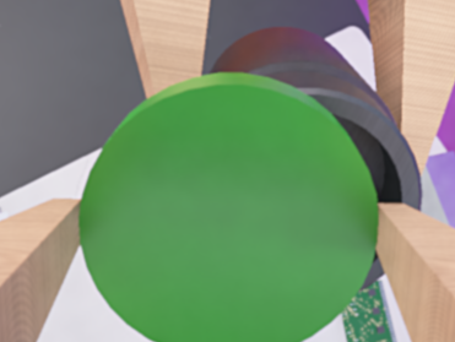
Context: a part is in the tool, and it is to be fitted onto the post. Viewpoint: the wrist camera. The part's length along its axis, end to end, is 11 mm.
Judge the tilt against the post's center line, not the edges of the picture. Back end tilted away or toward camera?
toward
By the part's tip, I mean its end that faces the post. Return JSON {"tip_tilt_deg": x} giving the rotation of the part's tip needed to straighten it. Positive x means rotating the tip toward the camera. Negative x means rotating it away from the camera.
{"tip_tilt_deg": 1.5}
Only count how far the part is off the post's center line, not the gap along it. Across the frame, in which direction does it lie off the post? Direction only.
left
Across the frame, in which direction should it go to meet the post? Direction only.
right
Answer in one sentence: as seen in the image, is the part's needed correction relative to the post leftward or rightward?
Its needed correction is rightward.
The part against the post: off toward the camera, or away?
toward the camera
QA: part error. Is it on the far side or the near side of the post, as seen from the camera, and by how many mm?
Near side, 2.5 mm
